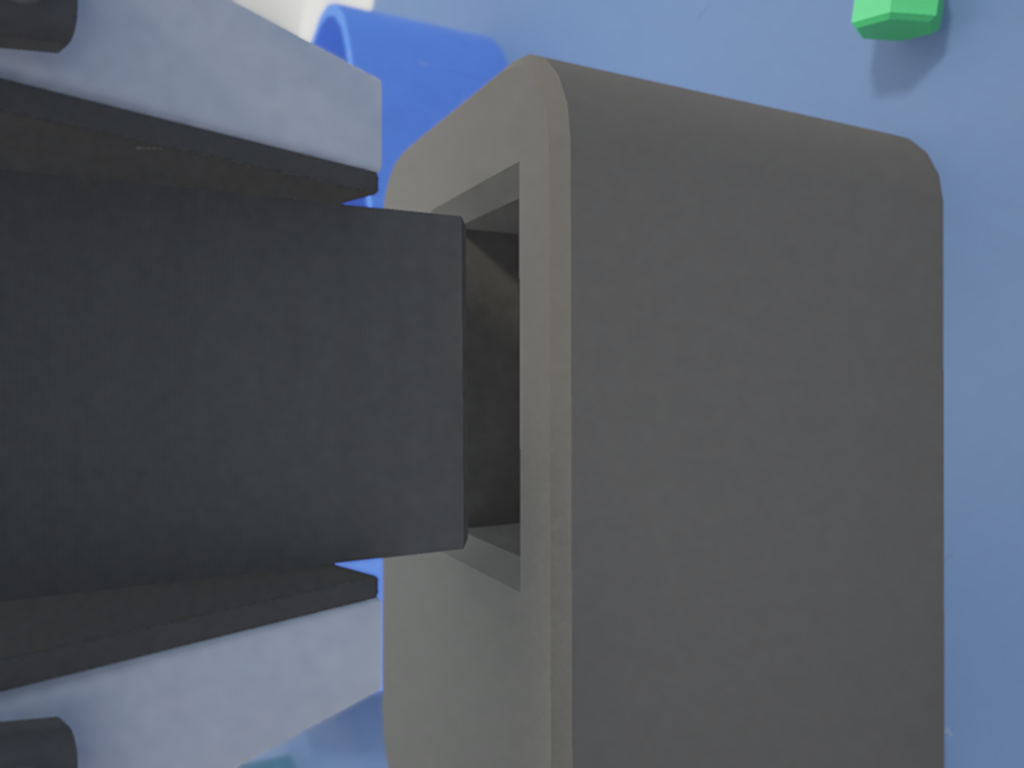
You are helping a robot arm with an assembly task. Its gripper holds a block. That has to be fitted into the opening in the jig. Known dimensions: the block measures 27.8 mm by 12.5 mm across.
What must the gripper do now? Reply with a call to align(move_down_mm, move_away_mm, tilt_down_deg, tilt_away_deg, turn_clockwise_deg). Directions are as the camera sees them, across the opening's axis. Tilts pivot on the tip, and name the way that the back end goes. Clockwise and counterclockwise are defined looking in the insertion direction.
align(-0.4, 0.9, 0, 0, 0)
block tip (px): (442, 382)
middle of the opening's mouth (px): (470, 377)
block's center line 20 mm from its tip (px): (207, 384)
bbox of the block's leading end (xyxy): [420, 226, 468, 538]
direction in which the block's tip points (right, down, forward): [0.89, -0.01, 0.46]

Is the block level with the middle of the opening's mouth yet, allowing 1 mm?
no
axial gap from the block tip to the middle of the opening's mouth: 3 mm
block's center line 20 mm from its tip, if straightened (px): (207, 383)
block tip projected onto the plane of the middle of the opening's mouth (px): (474, 382)
